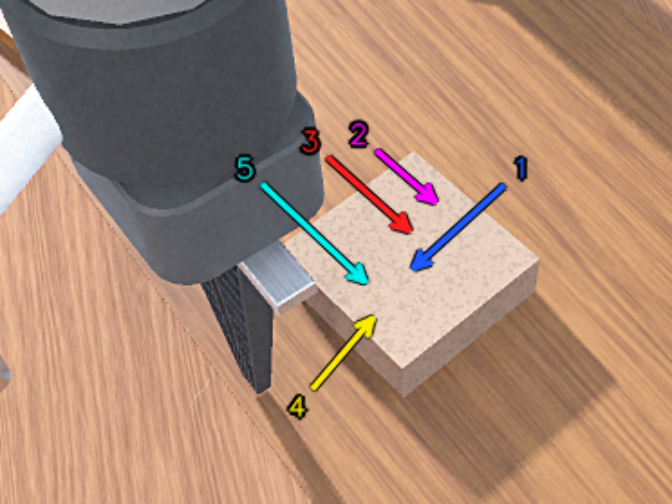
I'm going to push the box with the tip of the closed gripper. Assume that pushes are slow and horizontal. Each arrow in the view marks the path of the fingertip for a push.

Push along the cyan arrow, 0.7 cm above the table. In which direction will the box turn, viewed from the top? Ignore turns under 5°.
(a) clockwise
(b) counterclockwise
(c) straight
b
